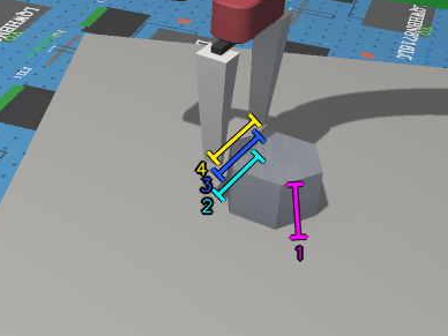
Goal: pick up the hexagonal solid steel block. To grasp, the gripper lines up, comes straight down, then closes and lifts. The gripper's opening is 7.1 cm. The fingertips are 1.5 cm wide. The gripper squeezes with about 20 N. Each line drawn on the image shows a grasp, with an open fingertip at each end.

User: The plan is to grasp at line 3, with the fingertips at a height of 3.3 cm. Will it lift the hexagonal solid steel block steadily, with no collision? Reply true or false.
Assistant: false
